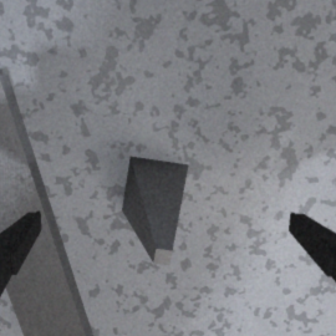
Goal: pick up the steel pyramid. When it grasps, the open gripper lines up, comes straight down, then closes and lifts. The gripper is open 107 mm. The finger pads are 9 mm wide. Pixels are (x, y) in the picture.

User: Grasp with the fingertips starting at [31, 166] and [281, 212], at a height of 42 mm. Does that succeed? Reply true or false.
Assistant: false
